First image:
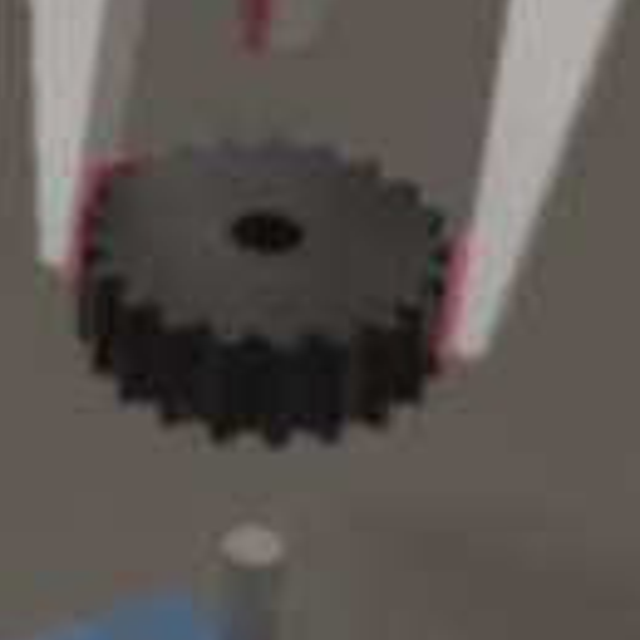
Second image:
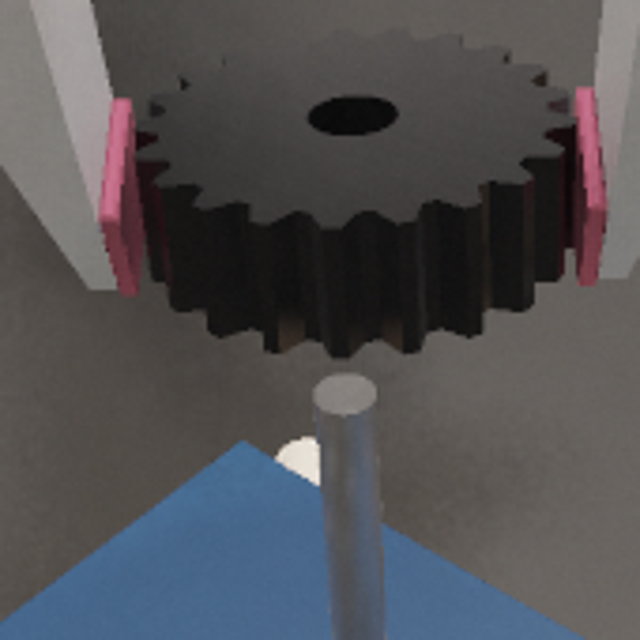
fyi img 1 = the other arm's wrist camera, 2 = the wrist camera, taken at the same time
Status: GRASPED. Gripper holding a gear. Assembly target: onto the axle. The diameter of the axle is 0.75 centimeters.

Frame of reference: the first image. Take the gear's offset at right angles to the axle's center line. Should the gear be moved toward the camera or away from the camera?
toward the camera
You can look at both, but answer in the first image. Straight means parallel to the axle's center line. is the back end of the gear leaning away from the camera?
no
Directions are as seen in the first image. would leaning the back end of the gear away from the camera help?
yes
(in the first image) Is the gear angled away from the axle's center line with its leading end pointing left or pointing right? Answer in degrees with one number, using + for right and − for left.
0
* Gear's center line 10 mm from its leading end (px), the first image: (264, 262)
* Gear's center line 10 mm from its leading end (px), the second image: (355, 152)
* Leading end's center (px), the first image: (259, 330)
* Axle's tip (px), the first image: (254, 545)
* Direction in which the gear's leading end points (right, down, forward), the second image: [0.04, 0.87, 0.50]
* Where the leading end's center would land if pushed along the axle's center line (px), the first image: (245, 514)
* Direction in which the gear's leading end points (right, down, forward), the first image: [-0.03, 0.89, 0.45]
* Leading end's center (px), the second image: (360, 236)
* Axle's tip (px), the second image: (345, 394)
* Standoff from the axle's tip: 26.8 mm
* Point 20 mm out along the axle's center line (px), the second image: (337, 257)
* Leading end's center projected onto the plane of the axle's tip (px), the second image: (368, 425)
